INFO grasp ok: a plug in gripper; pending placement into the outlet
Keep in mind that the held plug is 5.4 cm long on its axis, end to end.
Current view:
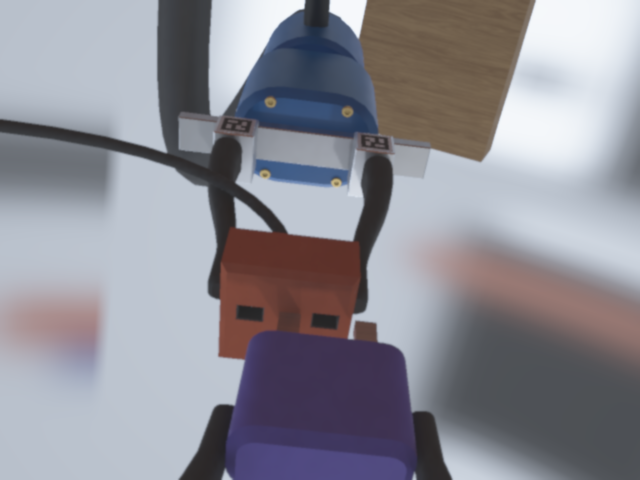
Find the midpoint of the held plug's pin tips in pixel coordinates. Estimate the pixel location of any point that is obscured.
(327, 321)
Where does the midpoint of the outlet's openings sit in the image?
(287, 317)
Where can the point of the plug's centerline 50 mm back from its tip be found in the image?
(320, 459)
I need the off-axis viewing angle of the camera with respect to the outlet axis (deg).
43°
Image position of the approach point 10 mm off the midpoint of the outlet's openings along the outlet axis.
(284, 341)
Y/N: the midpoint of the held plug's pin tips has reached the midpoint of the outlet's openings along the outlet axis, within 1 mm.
yes
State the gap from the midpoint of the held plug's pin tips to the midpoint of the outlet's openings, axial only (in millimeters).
0.6 mm
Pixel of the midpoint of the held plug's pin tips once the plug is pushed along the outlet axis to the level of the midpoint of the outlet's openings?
(327, 320)
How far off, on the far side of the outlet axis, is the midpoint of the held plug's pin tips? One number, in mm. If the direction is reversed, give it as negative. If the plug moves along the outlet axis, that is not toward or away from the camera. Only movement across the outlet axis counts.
0.0
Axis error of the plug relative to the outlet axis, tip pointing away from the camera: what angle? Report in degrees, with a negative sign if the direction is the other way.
+5
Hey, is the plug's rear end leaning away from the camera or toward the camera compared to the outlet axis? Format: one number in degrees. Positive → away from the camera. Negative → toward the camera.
-5
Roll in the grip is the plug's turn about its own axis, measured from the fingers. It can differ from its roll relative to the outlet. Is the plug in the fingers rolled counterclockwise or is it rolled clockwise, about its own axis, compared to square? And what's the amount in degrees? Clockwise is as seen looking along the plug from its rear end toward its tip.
clockwise, 6°
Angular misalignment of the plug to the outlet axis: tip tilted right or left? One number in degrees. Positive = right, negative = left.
+1
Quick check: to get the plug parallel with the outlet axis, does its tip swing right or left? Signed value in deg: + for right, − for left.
-1
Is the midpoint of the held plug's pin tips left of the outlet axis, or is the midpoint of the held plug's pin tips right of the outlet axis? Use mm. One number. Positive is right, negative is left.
+11.7
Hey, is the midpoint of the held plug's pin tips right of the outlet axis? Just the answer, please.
yes
